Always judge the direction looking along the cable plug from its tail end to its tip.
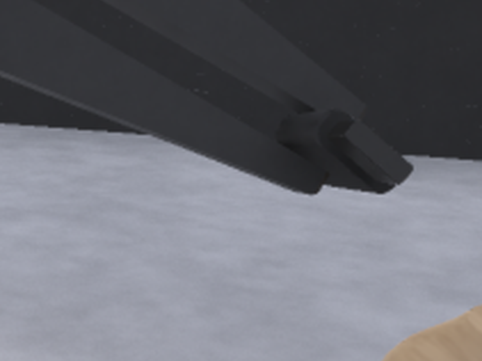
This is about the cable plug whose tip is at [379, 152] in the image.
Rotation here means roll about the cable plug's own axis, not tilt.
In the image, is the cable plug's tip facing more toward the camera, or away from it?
toward
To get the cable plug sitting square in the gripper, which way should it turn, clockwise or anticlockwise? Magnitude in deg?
10° clockwise
